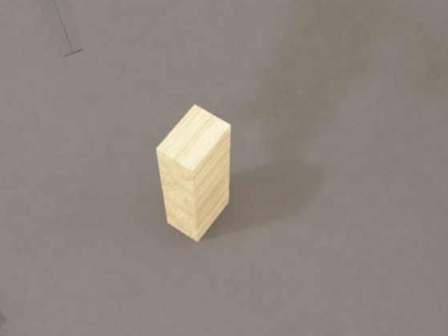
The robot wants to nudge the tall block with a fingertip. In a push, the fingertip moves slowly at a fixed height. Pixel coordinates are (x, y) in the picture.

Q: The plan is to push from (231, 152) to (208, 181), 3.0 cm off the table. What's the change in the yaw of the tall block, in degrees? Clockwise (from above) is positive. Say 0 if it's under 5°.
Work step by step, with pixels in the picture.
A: In the picture, it goes mostly down.
The center of mass is at (196, 178). Projected to the push's height, it's at (197, 194).
The push's line passes through the center of mass.
Pushing down, through the center of mass, slides it with almost no turn.
Answer: 0
